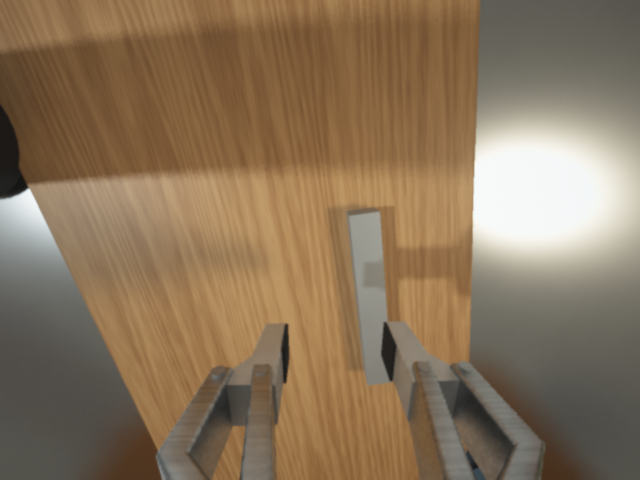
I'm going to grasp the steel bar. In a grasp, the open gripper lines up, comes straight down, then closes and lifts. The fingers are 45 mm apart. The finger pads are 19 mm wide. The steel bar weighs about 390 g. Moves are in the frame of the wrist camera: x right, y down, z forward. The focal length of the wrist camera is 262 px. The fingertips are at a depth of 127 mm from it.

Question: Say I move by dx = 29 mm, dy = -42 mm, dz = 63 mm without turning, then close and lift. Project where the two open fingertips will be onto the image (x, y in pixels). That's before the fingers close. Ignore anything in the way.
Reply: (339, 249) and (400, 248)

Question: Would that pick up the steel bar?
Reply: Yes.
